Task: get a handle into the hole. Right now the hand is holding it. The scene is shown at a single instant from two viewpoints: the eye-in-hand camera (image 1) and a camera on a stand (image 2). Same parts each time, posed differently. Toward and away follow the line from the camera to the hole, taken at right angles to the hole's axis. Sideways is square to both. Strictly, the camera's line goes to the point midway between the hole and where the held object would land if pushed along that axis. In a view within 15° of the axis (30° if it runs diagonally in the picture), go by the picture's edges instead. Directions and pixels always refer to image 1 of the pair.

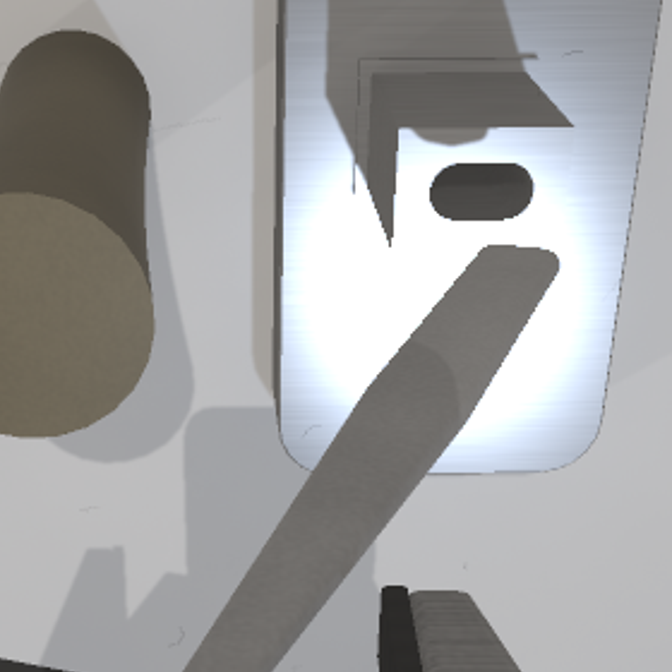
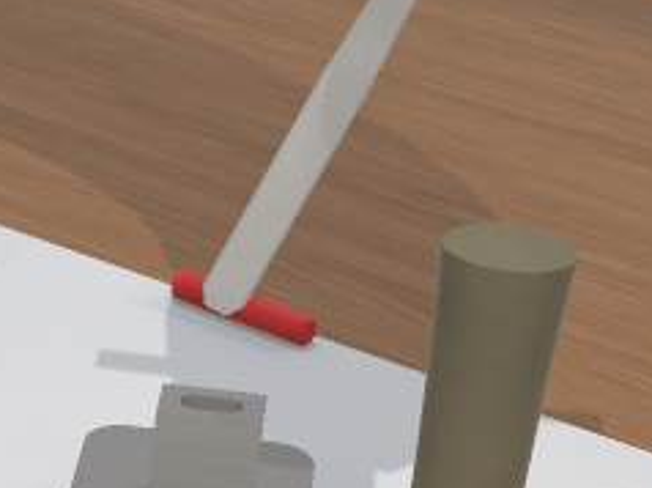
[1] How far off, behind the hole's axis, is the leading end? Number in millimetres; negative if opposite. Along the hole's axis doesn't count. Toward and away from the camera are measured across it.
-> 2.3

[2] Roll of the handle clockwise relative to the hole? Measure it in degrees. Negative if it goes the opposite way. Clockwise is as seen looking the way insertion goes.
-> 0

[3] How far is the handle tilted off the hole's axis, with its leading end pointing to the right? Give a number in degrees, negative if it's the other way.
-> 15

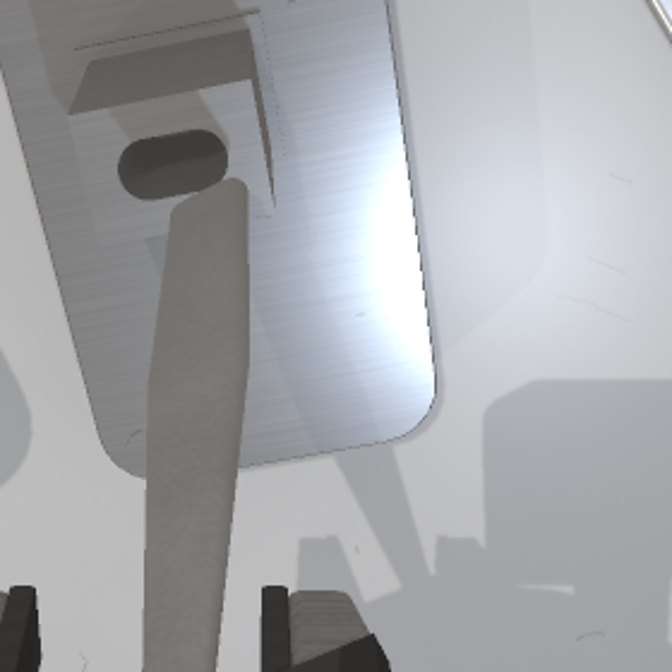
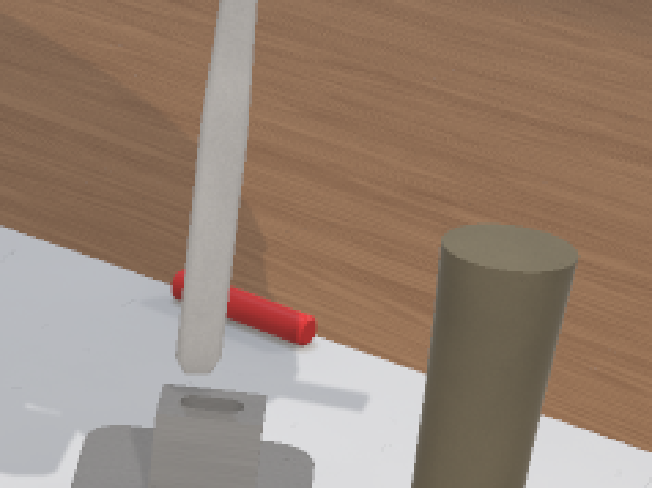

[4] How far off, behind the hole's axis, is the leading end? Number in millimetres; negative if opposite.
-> 1.9

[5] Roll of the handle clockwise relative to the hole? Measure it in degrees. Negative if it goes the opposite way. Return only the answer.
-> -16

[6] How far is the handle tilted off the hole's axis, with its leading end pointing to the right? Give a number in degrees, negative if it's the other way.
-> 0

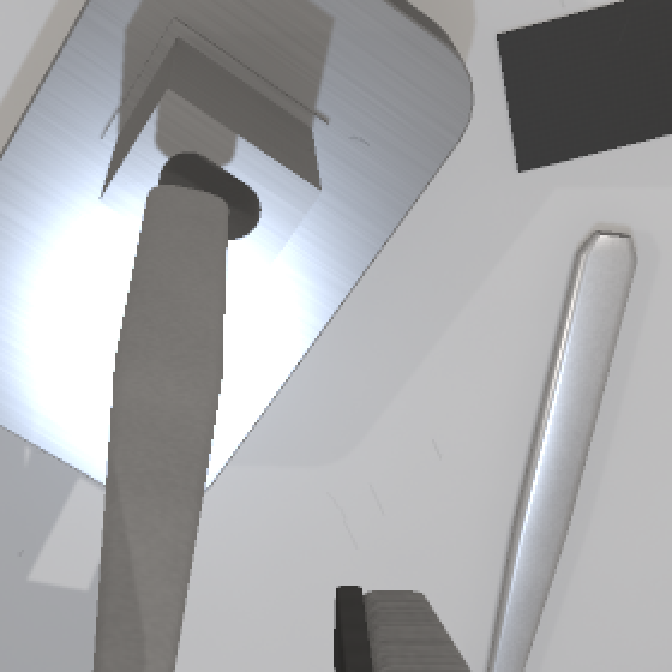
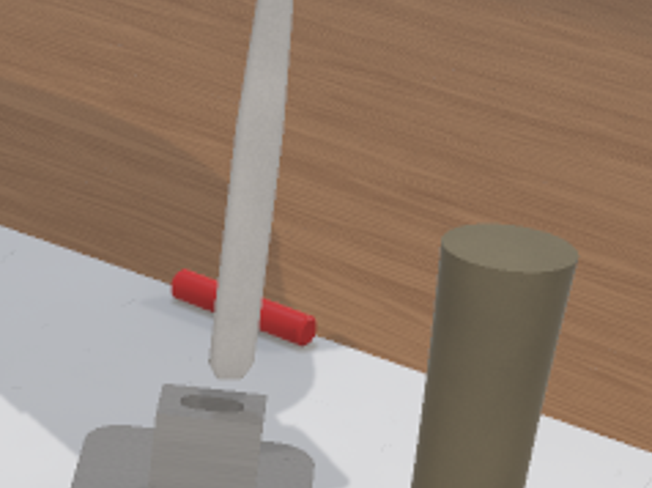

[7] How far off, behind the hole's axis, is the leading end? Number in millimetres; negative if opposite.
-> -1.7

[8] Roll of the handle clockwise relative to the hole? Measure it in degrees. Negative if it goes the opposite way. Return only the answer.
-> -21

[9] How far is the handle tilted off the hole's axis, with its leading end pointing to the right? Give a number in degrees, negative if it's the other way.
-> 0

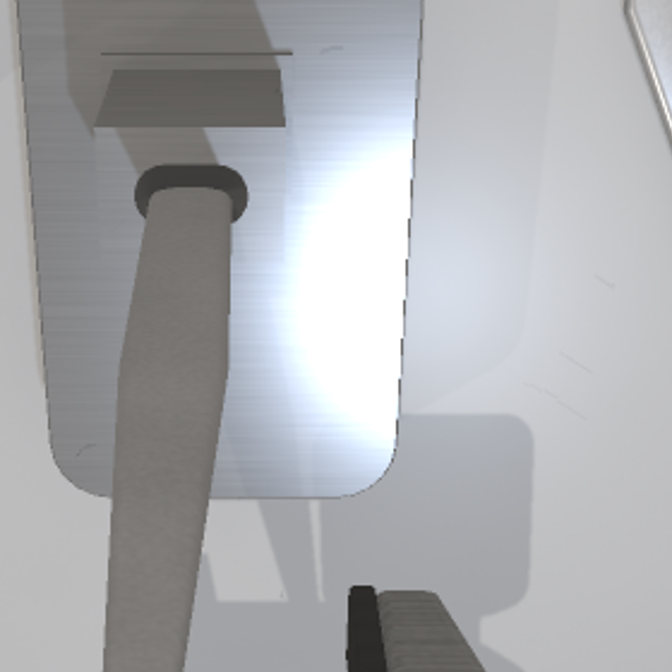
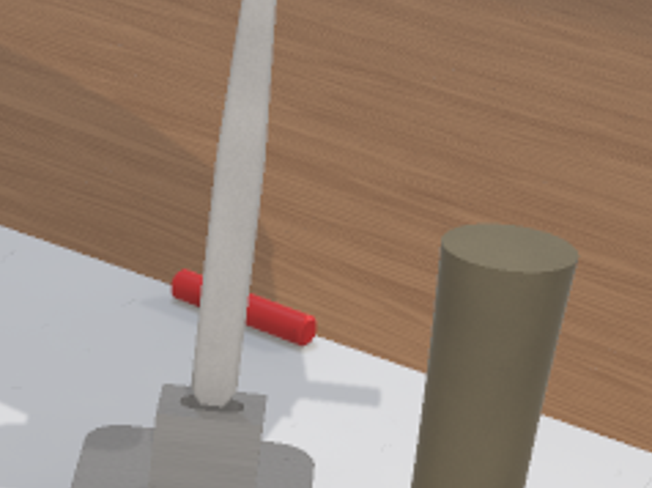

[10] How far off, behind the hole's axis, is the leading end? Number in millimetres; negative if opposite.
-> 0.0

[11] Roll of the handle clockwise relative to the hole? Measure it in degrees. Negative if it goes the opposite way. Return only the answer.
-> 0

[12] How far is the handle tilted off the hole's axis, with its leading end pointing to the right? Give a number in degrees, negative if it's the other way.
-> 0

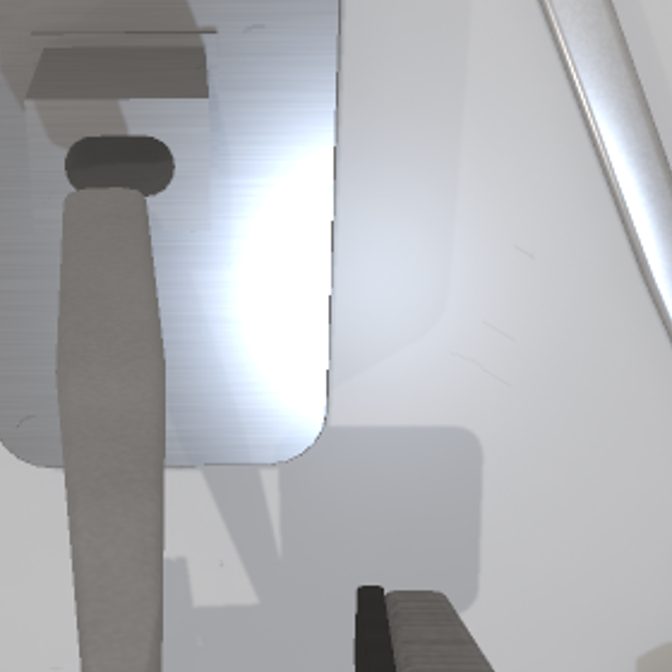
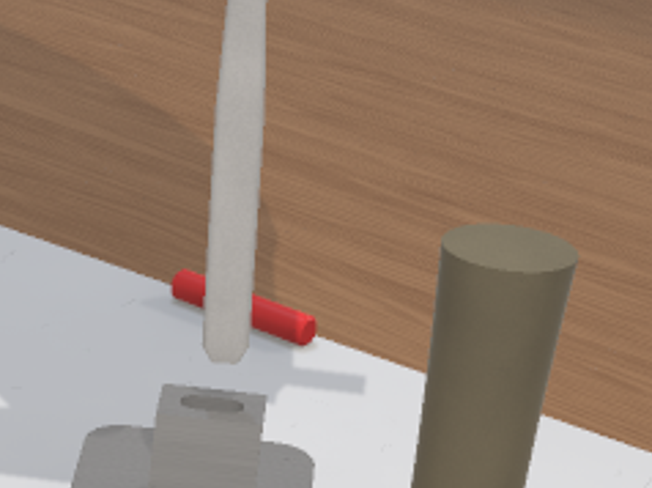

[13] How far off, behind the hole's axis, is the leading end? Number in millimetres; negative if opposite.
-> 1.5

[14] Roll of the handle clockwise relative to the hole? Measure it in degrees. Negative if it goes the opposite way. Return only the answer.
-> 0

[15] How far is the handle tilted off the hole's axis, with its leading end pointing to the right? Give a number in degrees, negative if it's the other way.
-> -3
